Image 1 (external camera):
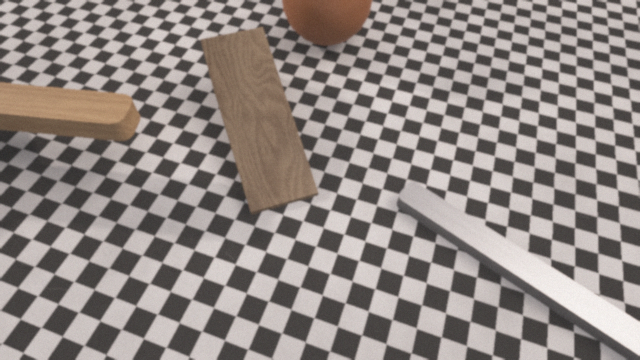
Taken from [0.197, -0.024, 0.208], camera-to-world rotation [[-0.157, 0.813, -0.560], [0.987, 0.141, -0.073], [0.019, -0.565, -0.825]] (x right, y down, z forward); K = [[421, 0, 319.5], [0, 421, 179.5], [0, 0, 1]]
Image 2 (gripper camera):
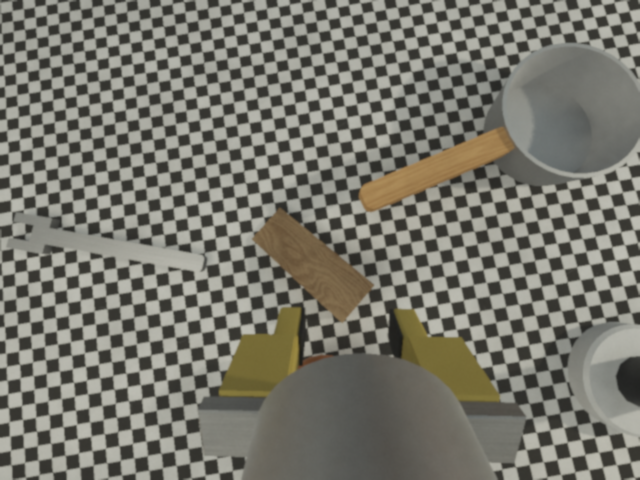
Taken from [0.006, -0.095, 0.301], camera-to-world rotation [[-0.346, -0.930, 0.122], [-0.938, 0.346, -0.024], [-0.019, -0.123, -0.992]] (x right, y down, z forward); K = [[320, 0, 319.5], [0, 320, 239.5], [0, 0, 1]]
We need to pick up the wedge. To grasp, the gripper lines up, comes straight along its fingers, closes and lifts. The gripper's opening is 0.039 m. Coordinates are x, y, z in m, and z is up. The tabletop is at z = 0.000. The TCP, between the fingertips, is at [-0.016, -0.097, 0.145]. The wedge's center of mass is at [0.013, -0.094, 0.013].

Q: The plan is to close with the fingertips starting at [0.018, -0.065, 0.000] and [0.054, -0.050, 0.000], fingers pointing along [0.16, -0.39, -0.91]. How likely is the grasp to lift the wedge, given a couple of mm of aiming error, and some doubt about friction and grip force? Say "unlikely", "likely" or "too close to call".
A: unlikely
